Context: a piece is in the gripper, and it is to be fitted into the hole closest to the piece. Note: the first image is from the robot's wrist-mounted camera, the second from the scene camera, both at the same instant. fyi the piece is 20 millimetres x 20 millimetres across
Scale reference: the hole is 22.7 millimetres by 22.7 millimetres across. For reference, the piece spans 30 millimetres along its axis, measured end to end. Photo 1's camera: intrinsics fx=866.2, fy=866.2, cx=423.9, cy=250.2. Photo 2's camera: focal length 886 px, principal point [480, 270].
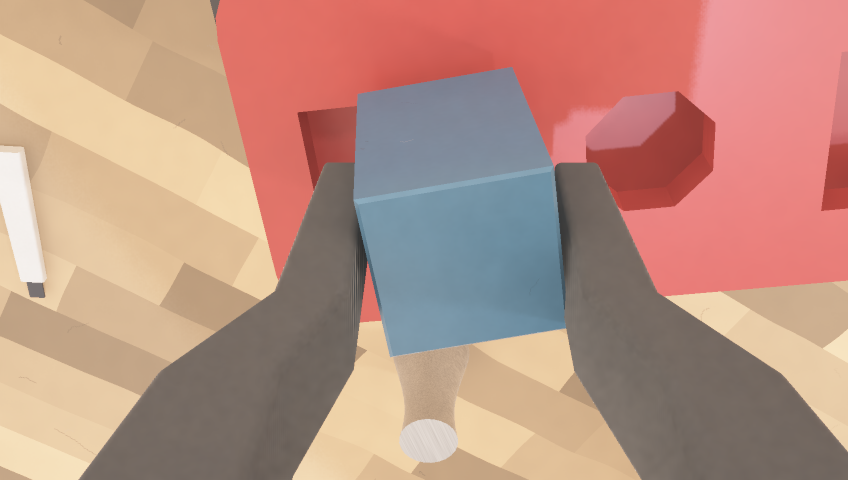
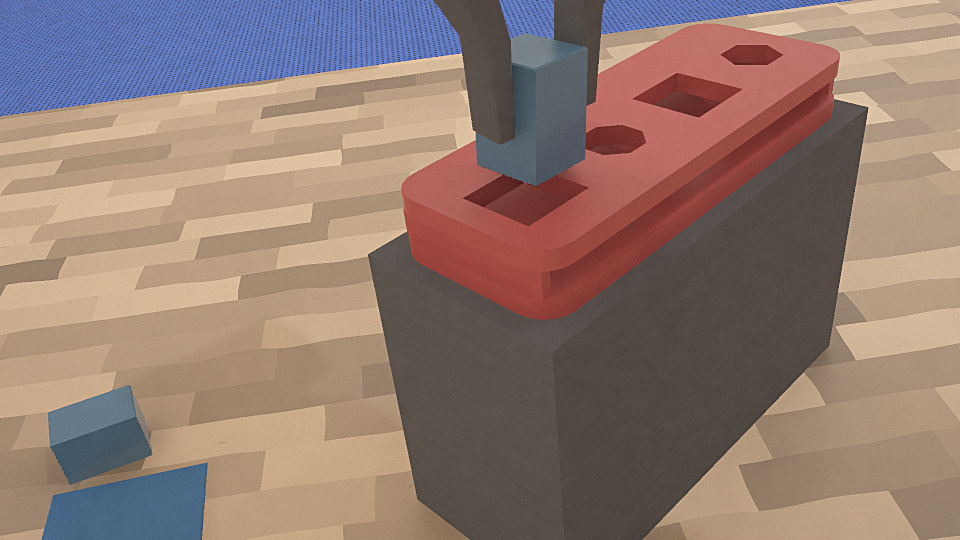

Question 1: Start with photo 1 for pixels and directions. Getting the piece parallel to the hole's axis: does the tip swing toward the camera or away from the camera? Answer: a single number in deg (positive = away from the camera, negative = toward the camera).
-0.7

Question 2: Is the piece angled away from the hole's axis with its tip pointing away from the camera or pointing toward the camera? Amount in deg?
away, 0.7°

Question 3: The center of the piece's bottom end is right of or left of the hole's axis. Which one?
right

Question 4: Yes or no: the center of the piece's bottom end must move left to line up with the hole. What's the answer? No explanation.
yes

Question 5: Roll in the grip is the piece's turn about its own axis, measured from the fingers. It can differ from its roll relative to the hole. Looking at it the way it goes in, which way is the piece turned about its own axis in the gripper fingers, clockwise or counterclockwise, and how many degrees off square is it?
8.9° counterclockwise

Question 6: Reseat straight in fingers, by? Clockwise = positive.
+8.9°

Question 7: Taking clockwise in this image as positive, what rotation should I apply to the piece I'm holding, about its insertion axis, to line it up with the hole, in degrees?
+2.3°

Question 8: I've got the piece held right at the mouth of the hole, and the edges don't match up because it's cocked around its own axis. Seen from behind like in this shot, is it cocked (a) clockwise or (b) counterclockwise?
b

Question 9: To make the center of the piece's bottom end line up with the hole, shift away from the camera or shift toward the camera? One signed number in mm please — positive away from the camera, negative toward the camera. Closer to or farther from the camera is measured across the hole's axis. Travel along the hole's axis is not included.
7

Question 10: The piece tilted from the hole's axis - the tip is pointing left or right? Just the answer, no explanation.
left
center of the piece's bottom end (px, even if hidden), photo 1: [445, 149]
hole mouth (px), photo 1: [392, 179]
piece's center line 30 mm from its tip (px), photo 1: [467, 268]
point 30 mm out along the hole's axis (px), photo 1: [377, 300]
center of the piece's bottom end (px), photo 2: [531, 163]
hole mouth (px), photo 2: [525, 192]
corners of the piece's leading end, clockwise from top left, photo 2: [479, 166], [526, 142], [583, 160], [536, 186]
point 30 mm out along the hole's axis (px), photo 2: [516, 81]
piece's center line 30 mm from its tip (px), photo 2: [529, 50]
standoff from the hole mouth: 3 mm
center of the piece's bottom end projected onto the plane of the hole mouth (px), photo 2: [531, 174]
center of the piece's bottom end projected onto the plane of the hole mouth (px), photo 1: [446, 139]

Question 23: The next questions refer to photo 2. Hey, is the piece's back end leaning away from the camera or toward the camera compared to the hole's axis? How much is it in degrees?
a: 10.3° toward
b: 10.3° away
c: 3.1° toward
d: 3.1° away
d

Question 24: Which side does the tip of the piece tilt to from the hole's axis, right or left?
left

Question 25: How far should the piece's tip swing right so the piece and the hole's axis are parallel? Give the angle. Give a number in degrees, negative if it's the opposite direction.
3.1
